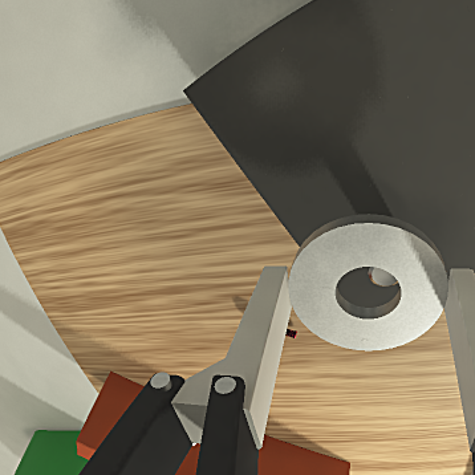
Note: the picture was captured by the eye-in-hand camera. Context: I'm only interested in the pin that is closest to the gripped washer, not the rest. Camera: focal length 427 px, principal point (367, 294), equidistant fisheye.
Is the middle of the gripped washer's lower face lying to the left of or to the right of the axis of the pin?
Left
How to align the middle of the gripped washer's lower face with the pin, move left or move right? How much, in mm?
Right, 5.3 mm
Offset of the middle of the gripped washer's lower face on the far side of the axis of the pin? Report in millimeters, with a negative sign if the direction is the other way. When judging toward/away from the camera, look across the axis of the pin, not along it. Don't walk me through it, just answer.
1.0
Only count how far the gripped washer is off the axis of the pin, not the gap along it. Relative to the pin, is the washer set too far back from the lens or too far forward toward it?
Too far back from the lens, 1.0 mm.
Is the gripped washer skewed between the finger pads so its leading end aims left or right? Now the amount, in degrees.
0.0 degrees
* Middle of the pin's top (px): (385, 274)
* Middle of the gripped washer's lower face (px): (368, 283)
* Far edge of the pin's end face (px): (385, 285)
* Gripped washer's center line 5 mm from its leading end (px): (368, 293)
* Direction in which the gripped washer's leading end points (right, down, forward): [0.01, -0.62, 0.79]
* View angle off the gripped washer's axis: 36.4 degrees
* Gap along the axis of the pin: 2.7 mm
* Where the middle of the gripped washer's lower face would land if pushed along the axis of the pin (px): (368, 277)
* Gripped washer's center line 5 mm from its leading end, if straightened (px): (368, 293)
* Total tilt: 0.1 degrees
